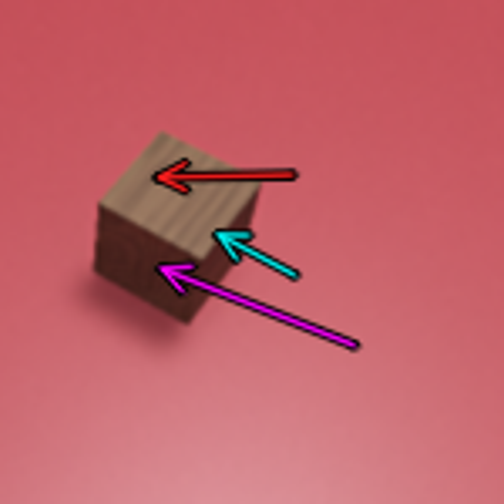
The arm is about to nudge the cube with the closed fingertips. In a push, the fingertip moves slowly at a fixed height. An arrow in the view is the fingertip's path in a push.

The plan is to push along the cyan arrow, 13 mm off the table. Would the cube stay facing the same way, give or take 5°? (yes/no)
no
